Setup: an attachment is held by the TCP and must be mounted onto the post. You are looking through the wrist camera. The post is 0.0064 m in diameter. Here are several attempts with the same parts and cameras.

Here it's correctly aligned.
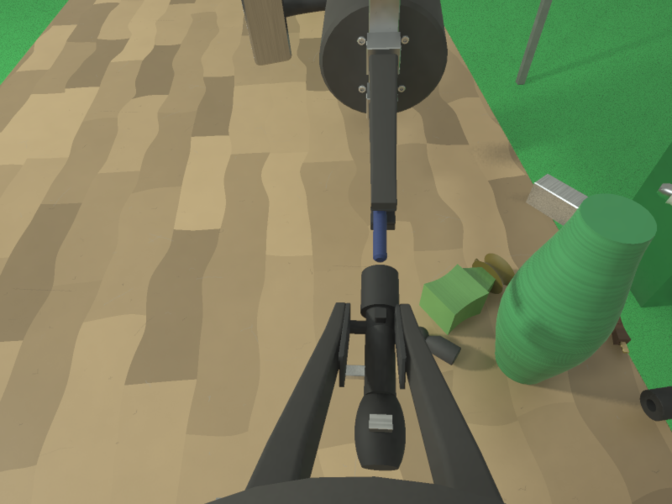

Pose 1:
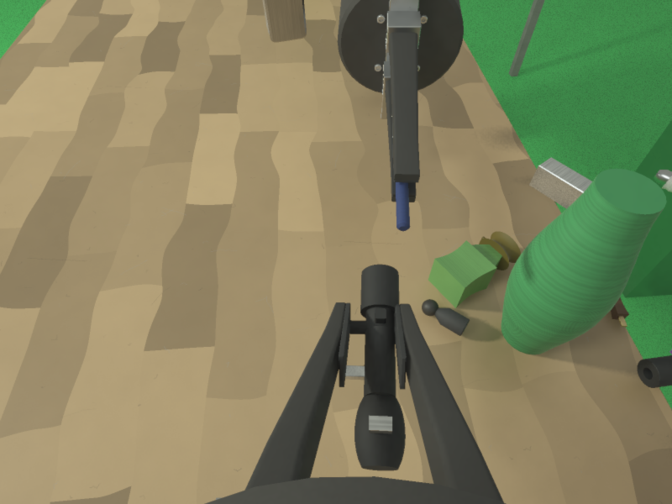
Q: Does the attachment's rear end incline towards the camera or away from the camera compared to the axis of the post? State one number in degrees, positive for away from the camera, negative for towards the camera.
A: 0
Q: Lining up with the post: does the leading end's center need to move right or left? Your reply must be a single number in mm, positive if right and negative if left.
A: 10.9
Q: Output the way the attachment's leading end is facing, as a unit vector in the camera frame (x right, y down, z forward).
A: [0.06, -0.84, 0.54]

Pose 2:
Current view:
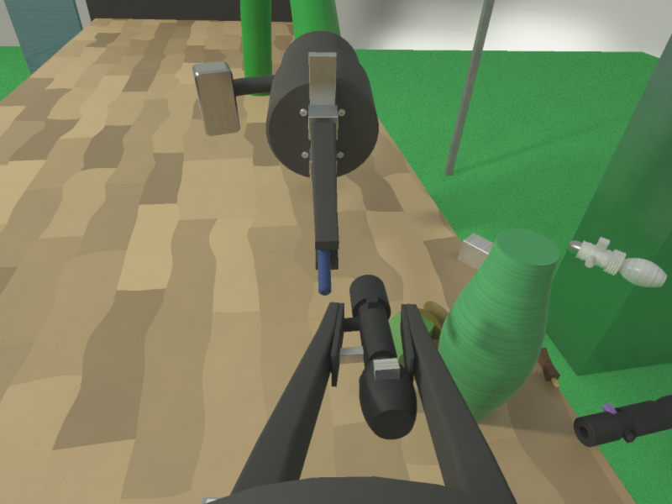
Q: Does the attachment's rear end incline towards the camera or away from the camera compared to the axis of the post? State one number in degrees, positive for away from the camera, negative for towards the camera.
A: -18
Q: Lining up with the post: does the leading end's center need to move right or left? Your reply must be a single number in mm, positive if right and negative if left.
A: -19.9
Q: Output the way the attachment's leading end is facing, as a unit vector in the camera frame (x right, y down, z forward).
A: [-0.04, -0.44, 0.89]

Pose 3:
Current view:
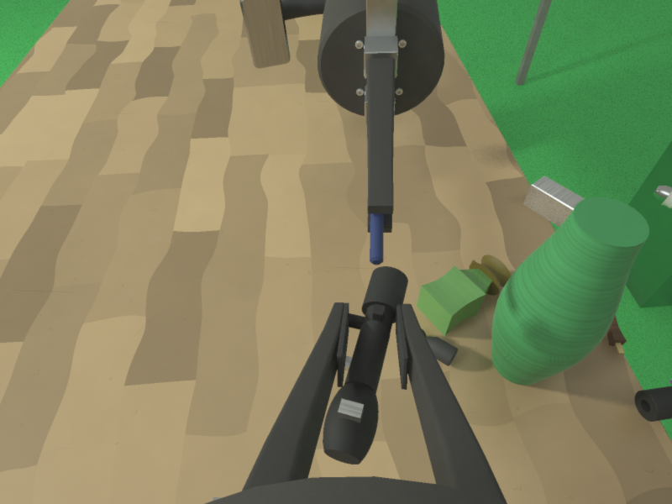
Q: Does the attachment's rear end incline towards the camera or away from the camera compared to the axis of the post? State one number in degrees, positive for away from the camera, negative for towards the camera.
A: -7
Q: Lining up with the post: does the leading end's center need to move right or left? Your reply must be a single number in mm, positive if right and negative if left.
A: -6.0
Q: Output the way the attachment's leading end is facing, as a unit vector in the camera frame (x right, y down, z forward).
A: [0.28, -0.74, 0.61]

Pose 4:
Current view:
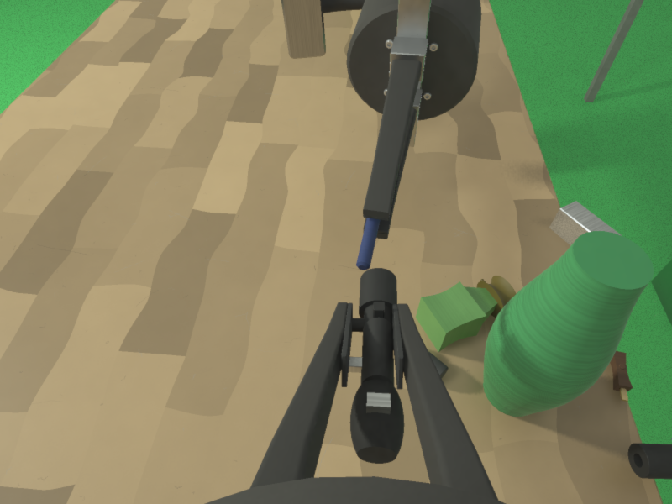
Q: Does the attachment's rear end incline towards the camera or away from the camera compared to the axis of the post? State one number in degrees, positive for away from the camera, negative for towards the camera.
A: -14
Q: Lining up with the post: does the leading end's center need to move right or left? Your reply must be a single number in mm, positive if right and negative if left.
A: -8.1
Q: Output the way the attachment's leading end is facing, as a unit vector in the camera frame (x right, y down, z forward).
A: [0.08, -0.67, 0.73]

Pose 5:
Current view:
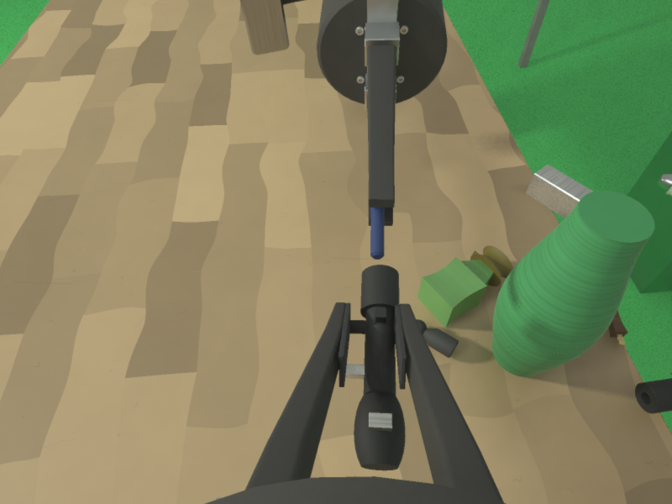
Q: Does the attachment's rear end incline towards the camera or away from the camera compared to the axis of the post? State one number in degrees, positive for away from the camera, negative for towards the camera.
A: -3
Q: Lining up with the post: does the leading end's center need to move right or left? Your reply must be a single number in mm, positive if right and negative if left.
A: -1.3
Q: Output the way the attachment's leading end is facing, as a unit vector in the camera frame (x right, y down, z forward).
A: [0.06, -0.82, 0.57]

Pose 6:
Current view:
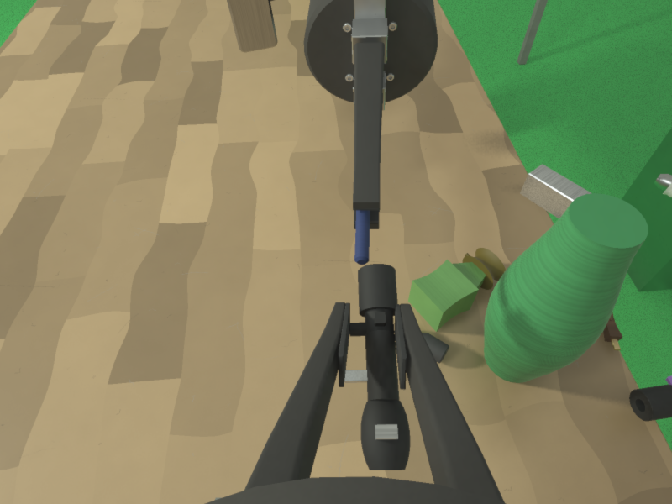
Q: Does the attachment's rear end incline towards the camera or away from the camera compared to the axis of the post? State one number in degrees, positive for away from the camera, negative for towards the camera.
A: 7
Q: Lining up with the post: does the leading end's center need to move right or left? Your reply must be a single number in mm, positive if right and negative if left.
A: -6.5
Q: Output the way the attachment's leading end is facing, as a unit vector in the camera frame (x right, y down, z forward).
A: [-0.01, -0.91, 0.42]

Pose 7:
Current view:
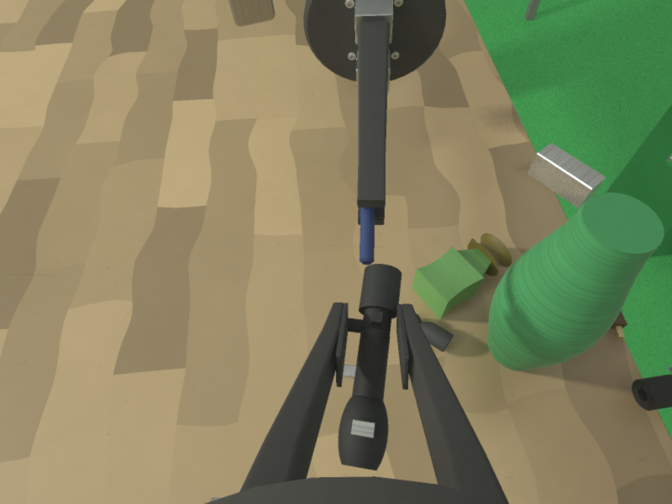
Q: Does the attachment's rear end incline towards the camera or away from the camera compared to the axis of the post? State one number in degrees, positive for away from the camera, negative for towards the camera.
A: 0
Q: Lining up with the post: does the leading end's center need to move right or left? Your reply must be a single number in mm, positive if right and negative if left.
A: -7.1
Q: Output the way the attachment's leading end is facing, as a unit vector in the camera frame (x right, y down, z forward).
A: [0.16, -0.89, 0.43]
